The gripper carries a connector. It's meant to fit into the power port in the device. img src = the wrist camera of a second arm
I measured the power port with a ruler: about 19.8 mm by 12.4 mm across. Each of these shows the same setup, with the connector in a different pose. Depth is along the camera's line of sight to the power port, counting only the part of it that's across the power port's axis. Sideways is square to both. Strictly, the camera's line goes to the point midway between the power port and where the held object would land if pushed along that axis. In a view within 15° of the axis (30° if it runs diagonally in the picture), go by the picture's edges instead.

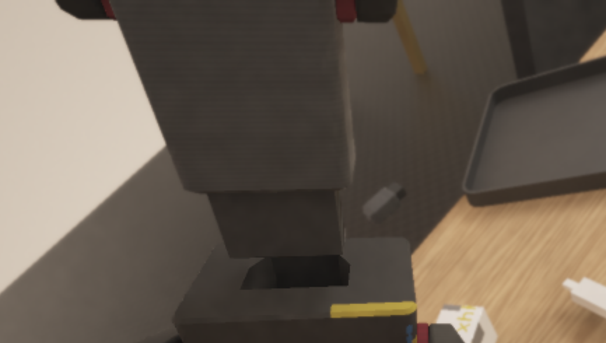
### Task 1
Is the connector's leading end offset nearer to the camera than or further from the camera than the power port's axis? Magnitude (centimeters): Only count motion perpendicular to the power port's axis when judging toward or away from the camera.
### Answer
0.0 cm

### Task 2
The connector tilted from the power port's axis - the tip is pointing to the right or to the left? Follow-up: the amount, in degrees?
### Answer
0.0 deg
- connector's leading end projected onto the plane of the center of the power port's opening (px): (299, 269)
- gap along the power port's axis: 0.6 cm

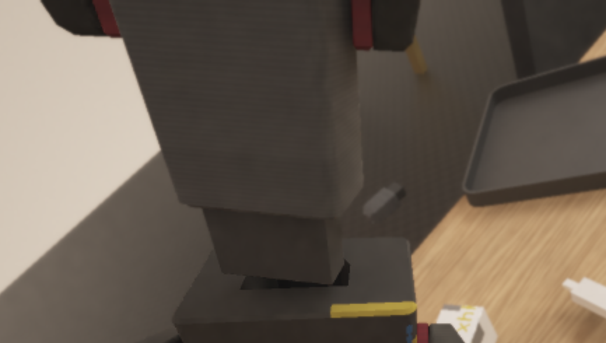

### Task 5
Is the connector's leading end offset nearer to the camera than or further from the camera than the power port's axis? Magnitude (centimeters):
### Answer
nearer, 0.4 cm

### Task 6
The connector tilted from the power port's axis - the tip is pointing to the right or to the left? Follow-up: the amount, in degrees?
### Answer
left, 2.8 deg
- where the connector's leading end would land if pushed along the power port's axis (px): (295, 282)
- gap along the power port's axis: 0.4 cm

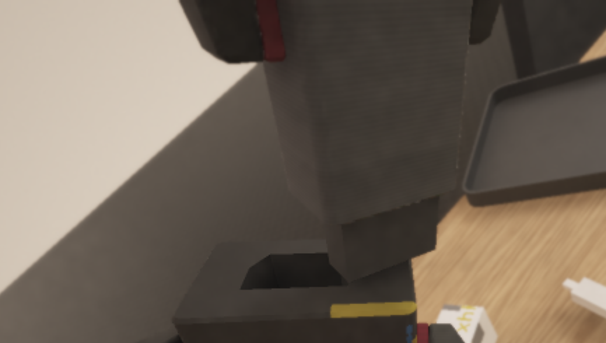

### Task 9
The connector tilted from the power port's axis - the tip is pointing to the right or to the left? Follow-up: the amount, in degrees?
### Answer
left, 0.5 deg
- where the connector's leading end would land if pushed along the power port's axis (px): (378, 265)
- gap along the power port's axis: 0.3 cm

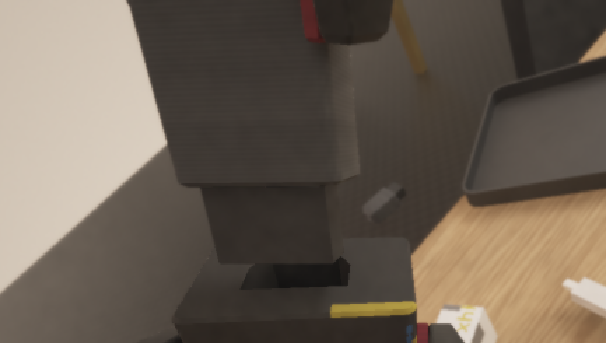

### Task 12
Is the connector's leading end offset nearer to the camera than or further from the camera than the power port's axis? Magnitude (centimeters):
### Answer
nearer, 0.4 cm

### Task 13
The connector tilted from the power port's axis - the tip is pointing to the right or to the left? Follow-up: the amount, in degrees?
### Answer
left, 3.7 deg
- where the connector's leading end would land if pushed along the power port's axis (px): (296, 282)
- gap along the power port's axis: 0.6 cm

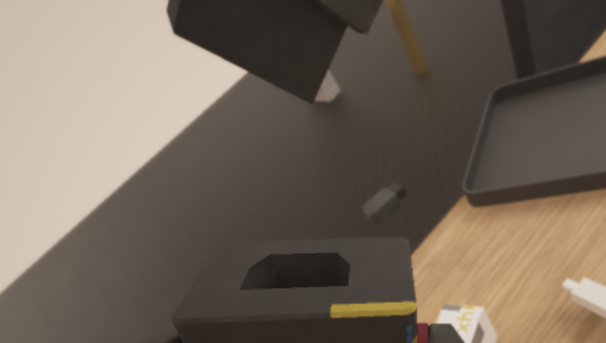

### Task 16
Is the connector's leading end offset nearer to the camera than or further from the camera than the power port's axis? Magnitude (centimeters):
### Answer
further, 0.6 cm

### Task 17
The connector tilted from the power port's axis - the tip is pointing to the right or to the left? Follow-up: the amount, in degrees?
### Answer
left, 32.2 deg
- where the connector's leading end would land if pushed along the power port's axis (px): (290, 255)
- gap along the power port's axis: 3.4 cm

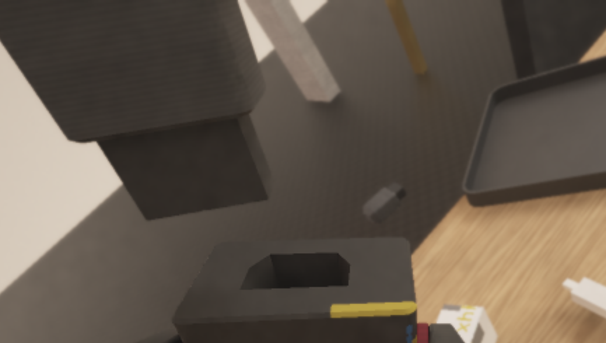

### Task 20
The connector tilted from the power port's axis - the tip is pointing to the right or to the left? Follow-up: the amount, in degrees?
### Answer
right, 7.2 deg
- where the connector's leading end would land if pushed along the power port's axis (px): (243, 271)
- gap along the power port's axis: 1.5 cm

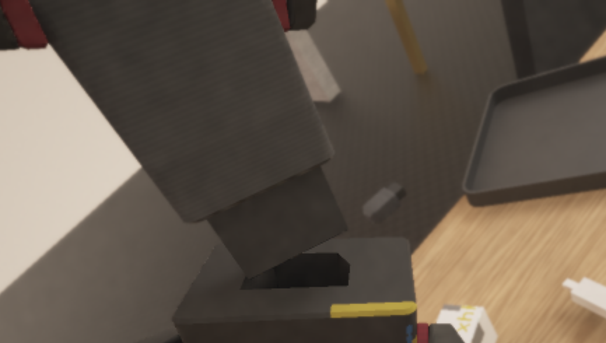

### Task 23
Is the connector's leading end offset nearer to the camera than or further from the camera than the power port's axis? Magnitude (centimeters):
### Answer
0.0 cm

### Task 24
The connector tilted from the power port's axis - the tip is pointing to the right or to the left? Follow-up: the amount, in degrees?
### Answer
right, 15.8 deg
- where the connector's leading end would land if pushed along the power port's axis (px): (299, 269)
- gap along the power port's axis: 0.6 cm

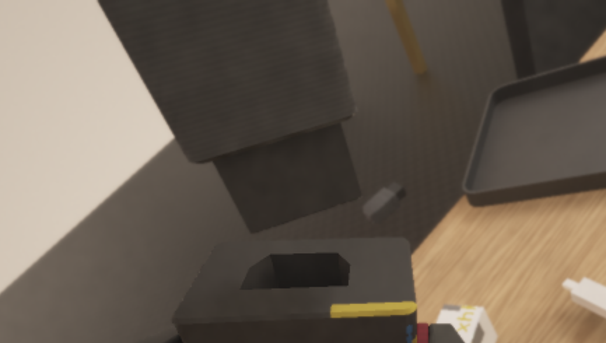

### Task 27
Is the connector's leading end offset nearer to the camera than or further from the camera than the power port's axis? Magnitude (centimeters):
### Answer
0.0 cm

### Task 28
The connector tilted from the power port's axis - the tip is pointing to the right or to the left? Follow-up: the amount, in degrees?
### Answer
right, 10.8 deg
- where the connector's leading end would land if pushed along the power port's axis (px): (315, 265)
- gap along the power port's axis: 1.3 cm
